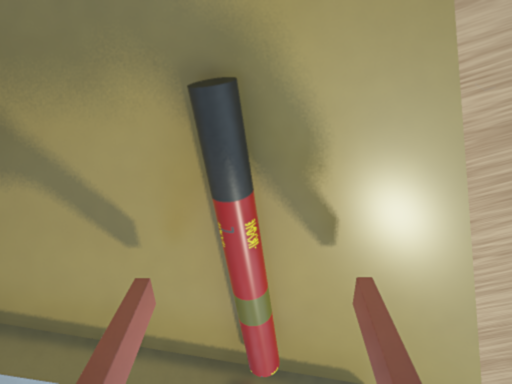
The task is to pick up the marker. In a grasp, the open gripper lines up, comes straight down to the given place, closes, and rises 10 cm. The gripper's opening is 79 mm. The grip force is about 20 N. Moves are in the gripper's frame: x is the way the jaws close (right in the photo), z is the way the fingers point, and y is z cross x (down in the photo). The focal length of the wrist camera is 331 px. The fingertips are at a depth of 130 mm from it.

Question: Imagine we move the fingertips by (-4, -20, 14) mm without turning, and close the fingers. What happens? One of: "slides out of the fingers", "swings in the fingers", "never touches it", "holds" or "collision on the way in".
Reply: holds

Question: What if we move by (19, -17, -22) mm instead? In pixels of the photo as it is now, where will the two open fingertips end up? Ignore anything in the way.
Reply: (183, 302) and (440, 302)

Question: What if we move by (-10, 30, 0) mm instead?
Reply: (143, 342) and (324, 343)

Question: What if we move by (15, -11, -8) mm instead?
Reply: (183, 285) and (406, 285)

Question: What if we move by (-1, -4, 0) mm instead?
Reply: (150, 283) and (353, 283)
